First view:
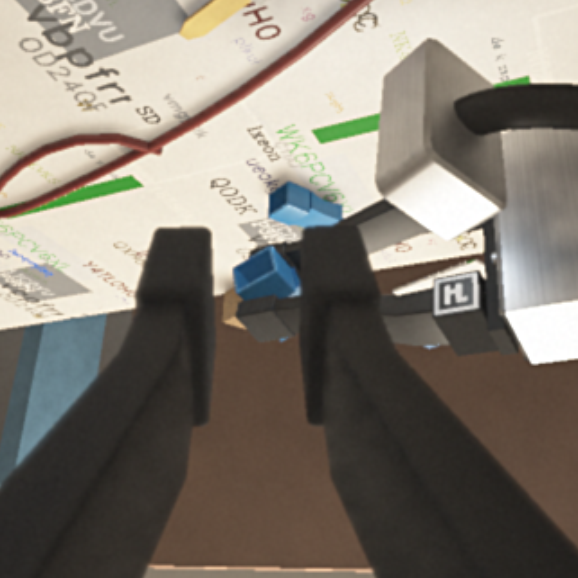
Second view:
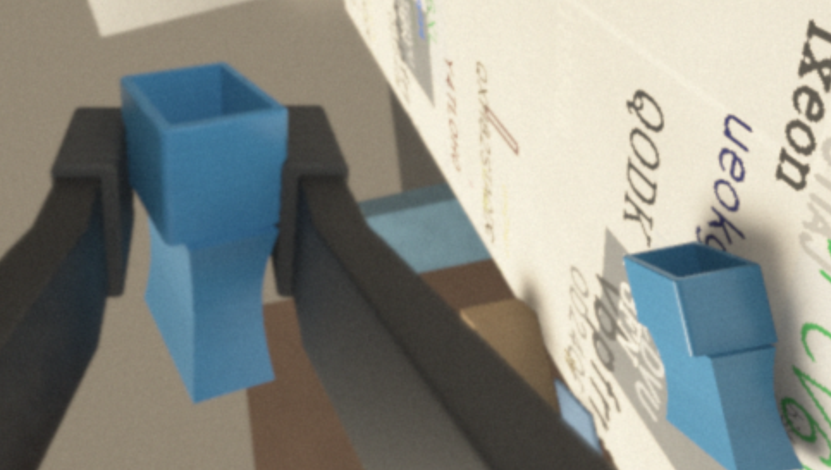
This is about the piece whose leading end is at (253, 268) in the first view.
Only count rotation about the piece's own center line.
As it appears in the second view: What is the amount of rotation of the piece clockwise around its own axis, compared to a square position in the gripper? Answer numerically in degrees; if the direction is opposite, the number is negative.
-20
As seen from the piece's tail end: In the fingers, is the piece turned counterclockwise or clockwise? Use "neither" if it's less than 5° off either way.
clockwise
